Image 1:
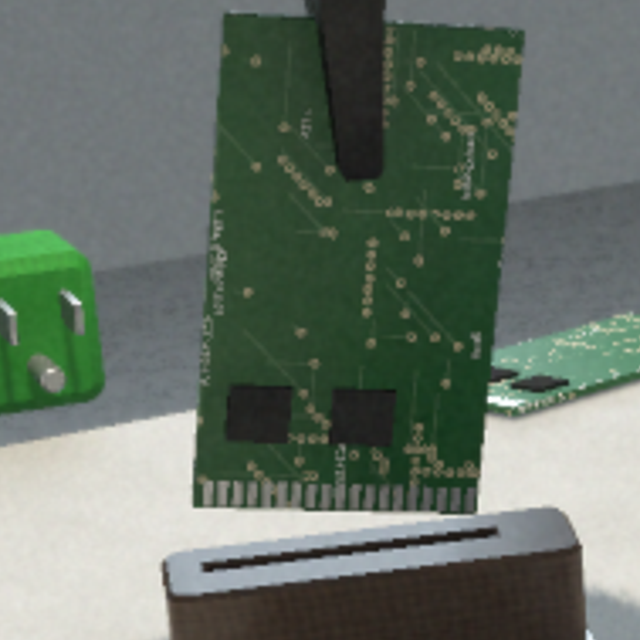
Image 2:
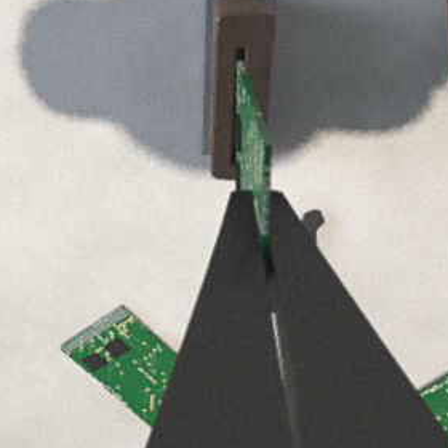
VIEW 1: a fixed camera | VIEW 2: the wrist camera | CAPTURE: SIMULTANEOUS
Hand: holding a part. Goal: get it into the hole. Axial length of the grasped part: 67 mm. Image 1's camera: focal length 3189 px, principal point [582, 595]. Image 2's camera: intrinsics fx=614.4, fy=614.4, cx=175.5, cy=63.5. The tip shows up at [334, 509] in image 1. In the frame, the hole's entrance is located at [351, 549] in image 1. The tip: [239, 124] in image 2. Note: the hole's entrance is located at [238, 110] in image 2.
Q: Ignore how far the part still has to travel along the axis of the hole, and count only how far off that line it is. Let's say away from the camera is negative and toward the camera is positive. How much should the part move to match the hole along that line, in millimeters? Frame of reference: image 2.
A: +1.7 mm

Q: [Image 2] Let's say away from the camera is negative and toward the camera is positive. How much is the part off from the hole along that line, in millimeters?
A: -1.7 mm

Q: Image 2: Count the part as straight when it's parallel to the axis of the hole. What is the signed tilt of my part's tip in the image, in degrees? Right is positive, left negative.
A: -1.7°

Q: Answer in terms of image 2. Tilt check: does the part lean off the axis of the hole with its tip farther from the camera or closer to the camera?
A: Farther

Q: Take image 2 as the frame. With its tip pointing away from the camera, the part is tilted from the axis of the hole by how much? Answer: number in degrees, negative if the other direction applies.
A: 9.4

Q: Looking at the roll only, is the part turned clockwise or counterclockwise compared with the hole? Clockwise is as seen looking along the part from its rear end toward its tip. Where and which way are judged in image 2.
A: Counterclockwise
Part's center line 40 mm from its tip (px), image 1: [358, 226]
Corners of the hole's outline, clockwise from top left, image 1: [204, 563], [493, 528], [496, 535], [205, 570]
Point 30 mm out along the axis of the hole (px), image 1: [331, 342]
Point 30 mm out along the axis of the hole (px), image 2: [245, 163]
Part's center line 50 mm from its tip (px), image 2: [256, 200]
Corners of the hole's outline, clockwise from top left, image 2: [236, 48], [245, 48], [239, 166], [231, 166]
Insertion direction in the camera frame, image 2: [0.03, -0.39, 0.92]
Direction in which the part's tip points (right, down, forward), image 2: [0.03, -0.23, 0.97]
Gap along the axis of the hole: 6.1 mm
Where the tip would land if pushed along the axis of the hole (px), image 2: [238, 115]
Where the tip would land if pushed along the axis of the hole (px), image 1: [338, 551]
